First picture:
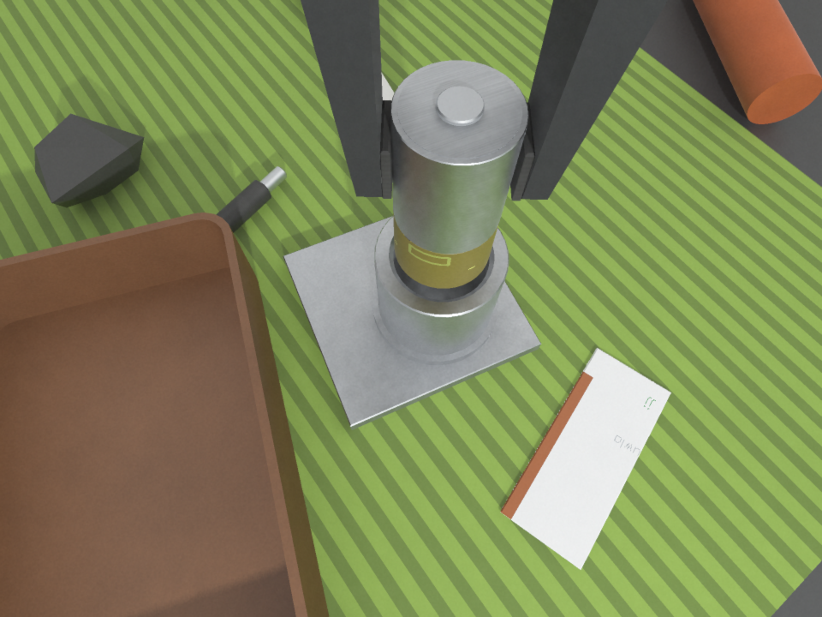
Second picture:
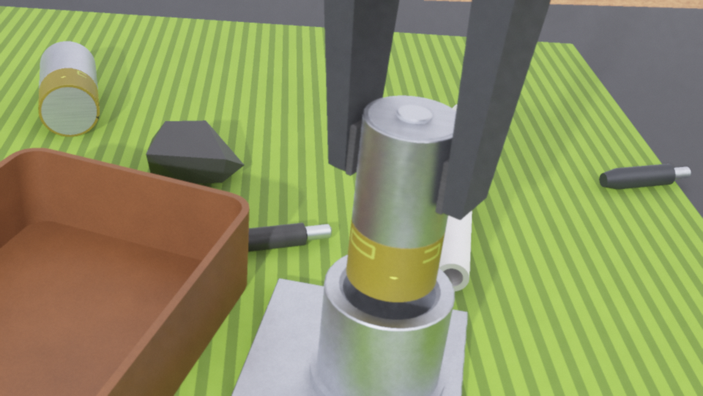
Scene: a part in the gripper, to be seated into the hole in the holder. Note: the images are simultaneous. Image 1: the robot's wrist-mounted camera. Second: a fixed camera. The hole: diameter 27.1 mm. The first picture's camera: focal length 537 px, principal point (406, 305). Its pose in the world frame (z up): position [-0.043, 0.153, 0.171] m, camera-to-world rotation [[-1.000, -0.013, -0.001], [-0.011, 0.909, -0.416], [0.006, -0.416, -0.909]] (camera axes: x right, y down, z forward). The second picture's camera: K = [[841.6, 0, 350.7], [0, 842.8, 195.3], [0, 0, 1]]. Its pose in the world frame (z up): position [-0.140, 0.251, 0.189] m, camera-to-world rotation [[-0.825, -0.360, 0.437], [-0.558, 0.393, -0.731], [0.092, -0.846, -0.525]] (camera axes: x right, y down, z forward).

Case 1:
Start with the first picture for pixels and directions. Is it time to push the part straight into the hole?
Yes. It's lined up and straight, so push it straight in.
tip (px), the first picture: (442, 246)
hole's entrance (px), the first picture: (441, 254)
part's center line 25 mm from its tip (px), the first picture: (449, 190)
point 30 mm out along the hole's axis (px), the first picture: (450, 188)
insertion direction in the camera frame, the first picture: [-0.01, 0.42, 0.91]
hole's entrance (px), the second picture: (389, 286)
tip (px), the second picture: (391, 274)
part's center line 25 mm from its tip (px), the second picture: (401, 200)
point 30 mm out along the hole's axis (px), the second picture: (402, 197)
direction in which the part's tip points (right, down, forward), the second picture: [-0.09, 0.85, 0.52]
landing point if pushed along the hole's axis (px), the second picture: (389, 285)
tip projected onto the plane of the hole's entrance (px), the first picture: (441, 254)
